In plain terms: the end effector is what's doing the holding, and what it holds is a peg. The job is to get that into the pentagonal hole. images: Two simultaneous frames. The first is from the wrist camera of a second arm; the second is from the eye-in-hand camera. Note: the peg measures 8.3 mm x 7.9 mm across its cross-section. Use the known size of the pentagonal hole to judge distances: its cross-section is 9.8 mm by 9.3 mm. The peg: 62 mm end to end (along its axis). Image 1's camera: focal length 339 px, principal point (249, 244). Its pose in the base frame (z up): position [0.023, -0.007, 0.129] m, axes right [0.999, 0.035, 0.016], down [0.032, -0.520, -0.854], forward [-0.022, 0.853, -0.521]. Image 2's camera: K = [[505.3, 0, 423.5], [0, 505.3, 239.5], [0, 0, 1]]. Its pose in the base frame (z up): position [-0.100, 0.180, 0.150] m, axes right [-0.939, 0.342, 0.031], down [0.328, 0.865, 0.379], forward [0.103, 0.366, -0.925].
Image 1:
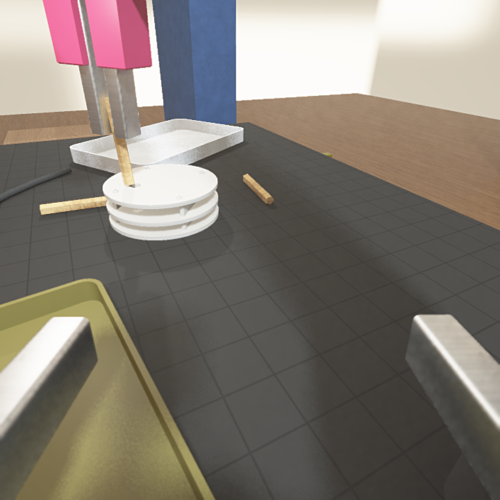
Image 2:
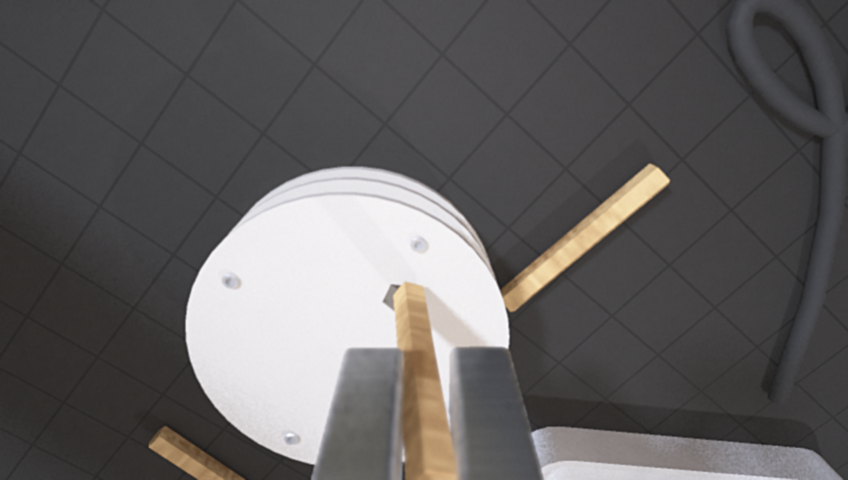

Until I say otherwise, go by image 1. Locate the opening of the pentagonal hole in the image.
(134, 185)
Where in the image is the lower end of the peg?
(129, 183)
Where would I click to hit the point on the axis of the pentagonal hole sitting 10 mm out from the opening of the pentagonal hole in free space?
(132, 173)
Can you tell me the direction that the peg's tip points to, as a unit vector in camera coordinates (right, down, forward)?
[0.03, 0.87, 0.49]
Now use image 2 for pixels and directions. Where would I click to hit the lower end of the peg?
(409, 294)
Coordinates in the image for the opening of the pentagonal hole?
(400, 298)
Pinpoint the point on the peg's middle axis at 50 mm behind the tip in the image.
(427, 432)
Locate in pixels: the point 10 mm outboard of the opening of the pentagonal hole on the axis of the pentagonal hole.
(399, 317)
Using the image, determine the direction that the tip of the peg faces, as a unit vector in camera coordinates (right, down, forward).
[-0.09, -0.39, 0.92]
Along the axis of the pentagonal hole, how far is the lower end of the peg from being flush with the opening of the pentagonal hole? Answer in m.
0.0020 m
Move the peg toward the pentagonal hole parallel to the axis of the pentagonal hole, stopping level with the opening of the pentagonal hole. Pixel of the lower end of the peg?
(409, 290)
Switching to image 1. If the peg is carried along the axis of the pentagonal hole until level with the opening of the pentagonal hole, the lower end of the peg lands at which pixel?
(130, 185)
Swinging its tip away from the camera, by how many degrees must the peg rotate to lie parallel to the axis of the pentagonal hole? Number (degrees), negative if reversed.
3
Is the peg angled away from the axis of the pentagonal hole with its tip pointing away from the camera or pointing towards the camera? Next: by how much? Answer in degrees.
Towards, 3°
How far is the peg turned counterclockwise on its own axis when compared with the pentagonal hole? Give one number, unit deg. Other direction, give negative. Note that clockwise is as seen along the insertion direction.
-11
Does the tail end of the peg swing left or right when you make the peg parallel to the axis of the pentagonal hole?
Right
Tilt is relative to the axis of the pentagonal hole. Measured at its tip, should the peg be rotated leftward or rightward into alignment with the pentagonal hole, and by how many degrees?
Leftward, 2°
